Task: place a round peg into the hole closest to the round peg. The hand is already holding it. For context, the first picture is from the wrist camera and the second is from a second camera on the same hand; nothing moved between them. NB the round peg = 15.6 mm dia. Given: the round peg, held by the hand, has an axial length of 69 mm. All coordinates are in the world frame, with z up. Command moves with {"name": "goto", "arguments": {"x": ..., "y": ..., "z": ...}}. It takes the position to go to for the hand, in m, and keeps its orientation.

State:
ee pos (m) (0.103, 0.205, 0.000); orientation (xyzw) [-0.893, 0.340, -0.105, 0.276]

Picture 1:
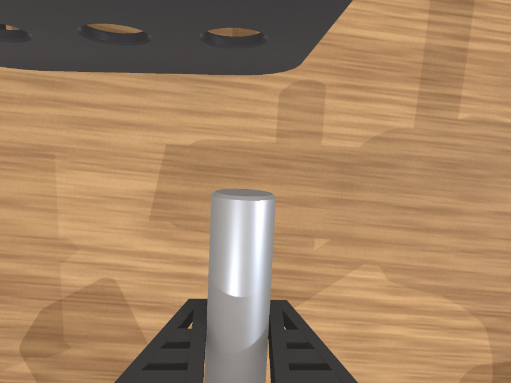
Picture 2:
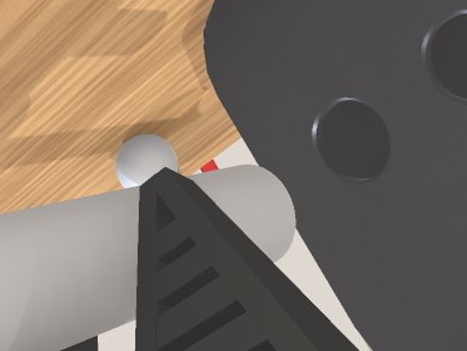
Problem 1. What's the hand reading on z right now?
0.000 m
